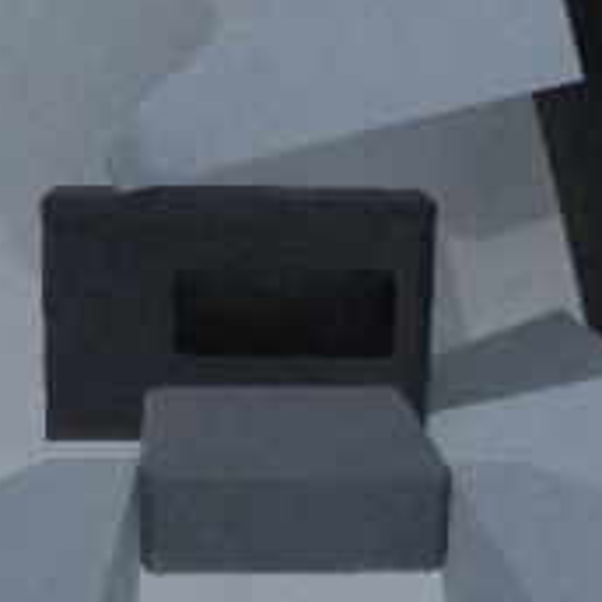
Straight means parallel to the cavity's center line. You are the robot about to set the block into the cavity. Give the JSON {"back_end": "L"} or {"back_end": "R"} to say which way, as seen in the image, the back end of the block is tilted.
{"back_end": "R"}
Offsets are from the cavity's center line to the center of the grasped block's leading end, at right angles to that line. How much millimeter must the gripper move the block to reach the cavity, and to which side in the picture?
2.0 mm to the right
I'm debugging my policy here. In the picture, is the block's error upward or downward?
Downward
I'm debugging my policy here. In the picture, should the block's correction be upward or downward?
Upward
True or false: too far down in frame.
True
